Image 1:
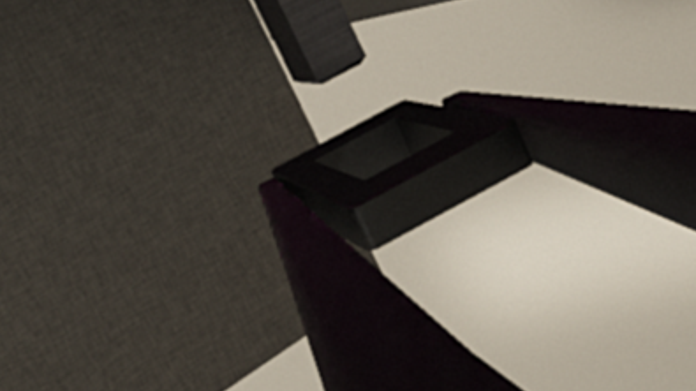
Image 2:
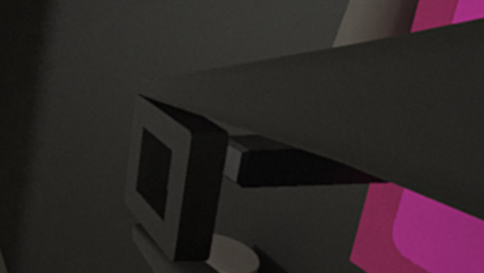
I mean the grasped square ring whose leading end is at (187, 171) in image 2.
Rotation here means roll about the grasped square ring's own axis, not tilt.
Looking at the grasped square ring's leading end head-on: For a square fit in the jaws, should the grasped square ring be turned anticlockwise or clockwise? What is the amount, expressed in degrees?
clockwise, 8 degrees
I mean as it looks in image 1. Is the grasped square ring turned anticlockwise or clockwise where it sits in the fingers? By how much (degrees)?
anticlockwise, 8 degrees
